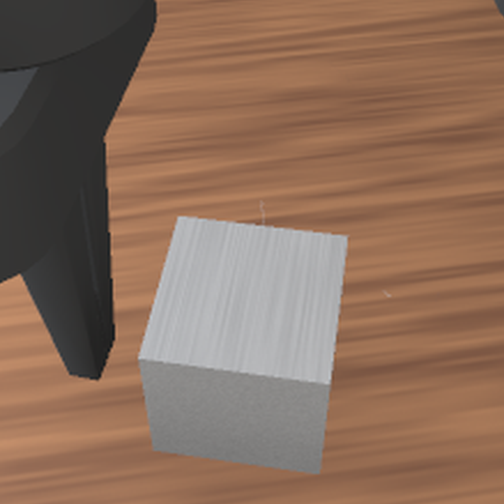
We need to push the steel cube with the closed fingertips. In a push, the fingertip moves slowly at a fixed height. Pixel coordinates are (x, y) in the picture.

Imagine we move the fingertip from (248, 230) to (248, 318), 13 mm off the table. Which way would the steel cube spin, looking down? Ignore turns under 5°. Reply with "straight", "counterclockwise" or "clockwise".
straight
